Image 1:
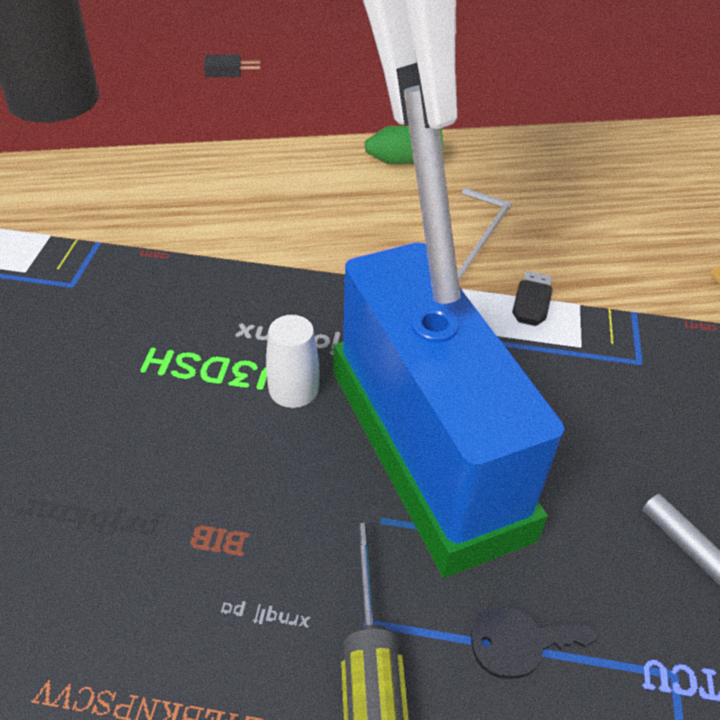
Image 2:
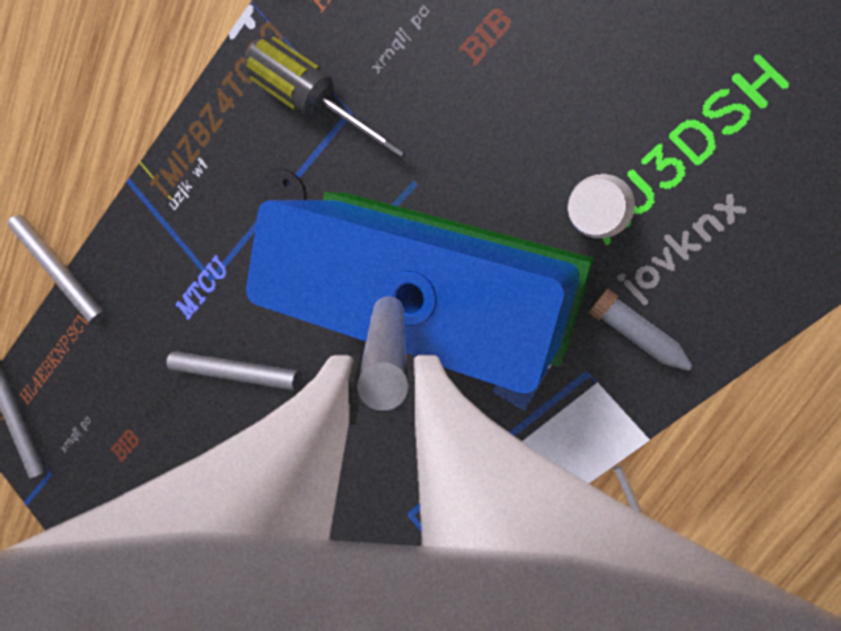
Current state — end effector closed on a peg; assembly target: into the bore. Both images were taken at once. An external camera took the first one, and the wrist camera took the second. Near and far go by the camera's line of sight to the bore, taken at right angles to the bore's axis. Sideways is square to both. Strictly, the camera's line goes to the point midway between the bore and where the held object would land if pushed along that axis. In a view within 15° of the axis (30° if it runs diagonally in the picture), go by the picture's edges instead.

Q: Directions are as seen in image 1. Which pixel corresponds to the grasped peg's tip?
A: (447, 297)

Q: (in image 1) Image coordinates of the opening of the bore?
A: (435, 321)

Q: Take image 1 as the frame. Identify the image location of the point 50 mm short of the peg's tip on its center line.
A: (429, 165)

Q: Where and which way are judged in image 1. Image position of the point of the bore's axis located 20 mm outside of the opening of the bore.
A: (440, 282)

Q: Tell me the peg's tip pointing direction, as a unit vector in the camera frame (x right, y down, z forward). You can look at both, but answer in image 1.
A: [0.17, 0.86, 0.48]

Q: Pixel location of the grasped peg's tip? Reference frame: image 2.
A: (388, 311)

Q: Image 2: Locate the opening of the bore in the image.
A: (408, 299)

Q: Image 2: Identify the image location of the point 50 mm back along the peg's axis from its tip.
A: (385, 352)

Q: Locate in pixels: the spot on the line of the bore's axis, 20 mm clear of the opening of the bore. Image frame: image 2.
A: (385, 308)

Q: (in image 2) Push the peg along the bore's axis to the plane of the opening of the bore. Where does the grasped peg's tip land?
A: (403, 305)

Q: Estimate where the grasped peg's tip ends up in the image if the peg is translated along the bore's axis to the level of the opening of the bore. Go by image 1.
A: (443, 321)

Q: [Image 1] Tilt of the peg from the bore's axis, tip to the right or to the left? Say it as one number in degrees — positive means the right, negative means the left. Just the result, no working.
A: 15

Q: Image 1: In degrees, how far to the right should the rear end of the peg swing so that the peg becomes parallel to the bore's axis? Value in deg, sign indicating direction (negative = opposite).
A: 15

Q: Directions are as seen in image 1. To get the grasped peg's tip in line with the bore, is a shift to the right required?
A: no

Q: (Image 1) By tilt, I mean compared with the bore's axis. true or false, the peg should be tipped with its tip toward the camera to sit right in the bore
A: false

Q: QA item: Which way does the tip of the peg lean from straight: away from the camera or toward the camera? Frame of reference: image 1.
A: The tip leans 16° toward the camera.

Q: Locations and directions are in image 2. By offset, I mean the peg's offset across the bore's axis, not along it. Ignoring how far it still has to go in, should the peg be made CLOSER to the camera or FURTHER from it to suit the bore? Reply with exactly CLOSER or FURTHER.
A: CLOSER

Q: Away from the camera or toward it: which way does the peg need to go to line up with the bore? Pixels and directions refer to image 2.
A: toward
